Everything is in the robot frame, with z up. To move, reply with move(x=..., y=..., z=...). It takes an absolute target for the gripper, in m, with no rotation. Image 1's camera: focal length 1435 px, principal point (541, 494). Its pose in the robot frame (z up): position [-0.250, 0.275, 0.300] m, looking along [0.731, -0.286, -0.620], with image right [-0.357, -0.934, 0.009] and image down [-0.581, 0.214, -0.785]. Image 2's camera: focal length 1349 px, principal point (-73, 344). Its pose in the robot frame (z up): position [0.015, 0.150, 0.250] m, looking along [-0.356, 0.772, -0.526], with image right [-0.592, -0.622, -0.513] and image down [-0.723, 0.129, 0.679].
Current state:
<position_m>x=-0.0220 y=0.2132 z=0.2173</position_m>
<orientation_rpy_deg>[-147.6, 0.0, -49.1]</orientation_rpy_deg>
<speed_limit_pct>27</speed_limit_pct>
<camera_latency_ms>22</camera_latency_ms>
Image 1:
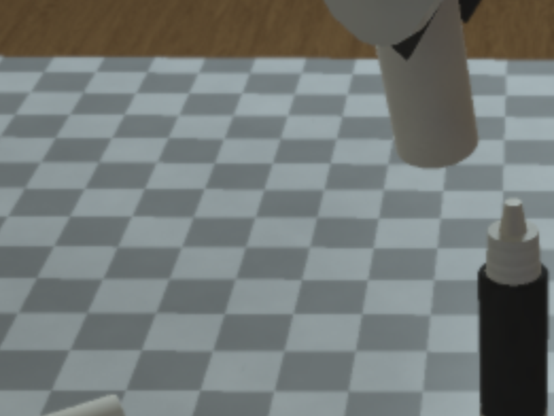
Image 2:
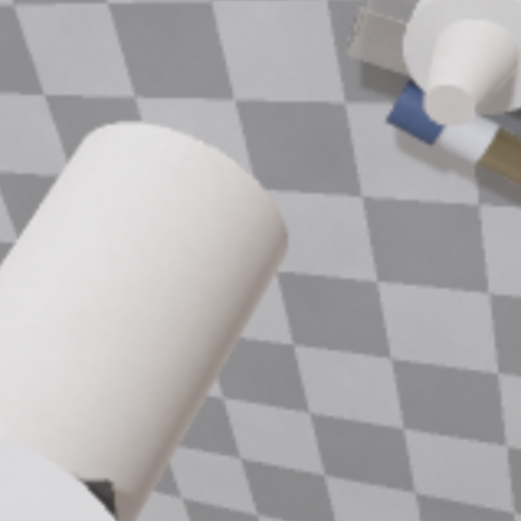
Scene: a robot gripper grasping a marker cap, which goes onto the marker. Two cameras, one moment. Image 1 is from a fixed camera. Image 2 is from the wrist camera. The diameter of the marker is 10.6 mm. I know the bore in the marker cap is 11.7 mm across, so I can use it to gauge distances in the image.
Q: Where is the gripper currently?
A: x=-0.0220 y=0.2132 z=0.2173

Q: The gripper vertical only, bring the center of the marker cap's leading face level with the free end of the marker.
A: move(x=-0.0220, y=0.2132, z=0.2061)

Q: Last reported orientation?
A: [-147.6, 0.0, -49.1]

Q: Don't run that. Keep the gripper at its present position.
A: move(x=-0.0220, y=0.2132, z=0.2173)
